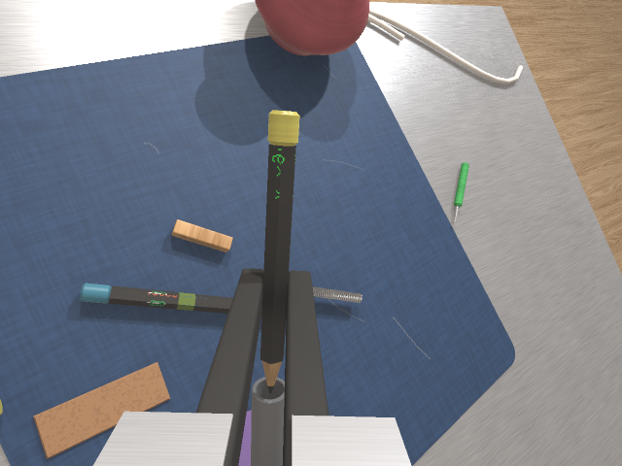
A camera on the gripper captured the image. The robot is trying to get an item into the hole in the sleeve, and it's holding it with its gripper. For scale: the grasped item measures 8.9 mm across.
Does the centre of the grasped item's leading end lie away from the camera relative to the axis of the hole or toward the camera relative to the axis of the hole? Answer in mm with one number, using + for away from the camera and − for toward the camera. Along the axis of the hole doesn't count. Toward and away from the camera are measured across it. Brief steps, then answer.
Leading end at (270, 392), hole at (270, 388)
Gap along the axis ≈ 1.2 mm
Pushed straight in, it lands at (270, 395)
Its miss has a component of 7.3 px toward the camera
Scale that way ≈ 2.07 px/mm
Offset = 7.3 / 2.07 = 3.5 mm
Final answer: -3.5

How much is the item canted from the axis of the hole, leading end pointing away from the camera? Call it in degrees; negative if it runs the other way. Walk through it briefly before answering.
If it were straight, the item would be seen about 46° from end-on
It's seen about 52° from end-on
Its back end leans 52 - 46 = 6° away from the camera, so its leading end points toward the camera
Final answer: -6

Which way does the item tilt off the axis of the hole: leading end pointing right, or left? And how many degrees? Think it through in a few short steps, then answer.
Leading end at (270, 392)
50 mm back along its center line: (277, 259)
If it were straight, that would be at (275, 265)
The difference has a component of 1.9 px right
At about 3.22 px/mm, that's 1.9 / 3.22 = 0.6 mm
Its back end leans asin(0.6 / 50) = 1° that way, so its leading end points left
Final answer: Left, 1 deg
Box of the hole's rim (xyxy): [256, 378, 284, 398]
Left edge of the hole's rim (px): (256, 388)
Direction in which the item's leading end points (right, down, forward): [-0.07, 0.96, 0.27]
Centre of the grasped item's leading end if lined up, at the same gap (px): (270, 385)
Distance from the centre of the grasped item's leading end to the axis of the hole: 3.6 mm
